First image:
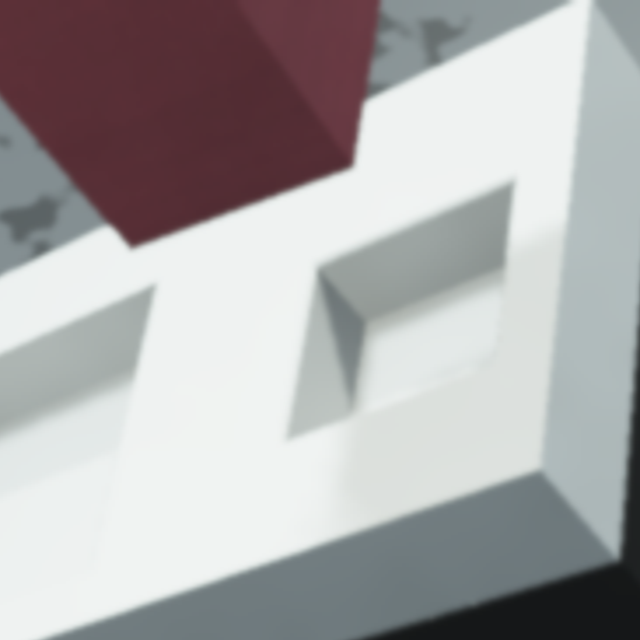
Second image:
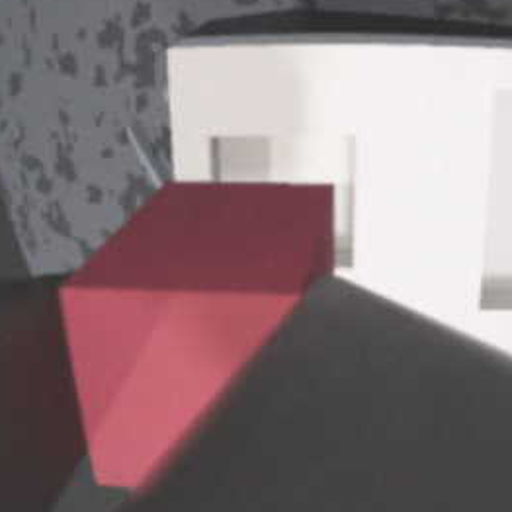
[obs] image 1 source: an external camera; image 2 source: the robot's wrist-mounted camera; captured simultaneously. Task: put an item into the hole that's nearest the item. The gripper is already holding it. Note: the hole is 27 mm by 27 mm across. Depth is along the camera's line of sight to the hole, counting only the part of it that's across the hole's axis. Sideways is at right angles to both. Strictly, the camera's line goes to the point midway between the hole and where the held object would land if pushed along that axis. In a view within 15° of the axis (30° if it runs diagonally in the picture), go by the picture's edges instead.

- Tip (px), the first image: (257, 116)
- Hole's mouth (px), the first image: (397, 310)
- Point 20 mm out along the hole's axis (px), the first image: (291, 188)
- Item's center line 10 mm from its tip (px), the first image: (203, 44)
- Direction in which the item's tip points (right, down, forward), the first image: [0.54, 0.47, 0.70]
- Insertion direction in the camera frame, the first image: [0.60, 0.48, 0.64]
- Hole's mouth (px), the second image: (283, 204)
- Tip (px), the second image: (251, 262)
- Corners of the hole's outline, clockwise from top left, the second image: (210, 137), (355, 135), (353, 268), (217, 269)
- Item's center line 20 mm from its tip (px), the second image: (224, 318)
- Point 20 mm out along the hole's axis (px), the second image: (276, 243)
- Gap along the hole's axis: 30.1 mm
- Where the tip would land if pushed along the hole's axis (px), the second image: (267, 200)
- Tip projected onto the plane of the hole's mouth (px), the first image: (419, 306)
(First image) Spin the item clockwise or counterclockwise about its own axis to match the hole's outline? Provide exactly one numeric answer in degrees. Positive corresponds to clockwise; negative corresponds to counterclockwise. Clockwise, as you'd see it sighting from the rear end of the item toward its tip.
0.0
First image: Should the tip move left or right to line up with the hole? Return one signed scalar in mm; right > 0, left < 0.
-2.1
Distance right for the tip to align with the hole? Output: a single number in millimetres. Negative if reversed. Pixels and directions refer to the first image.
-2.1
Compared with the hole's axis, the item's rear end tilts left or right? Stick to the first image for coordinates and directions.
Right
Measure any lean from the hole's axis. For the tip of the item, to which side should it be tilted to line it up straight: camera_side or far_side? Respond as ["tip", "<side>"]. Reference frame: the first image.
["tip", "camera_side"]
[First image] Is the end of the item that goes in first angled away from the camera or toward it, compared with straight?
away
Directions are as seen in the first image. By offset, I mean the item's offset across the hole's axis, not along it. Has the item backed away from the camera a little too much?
No
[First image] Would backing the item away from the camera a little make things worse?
No
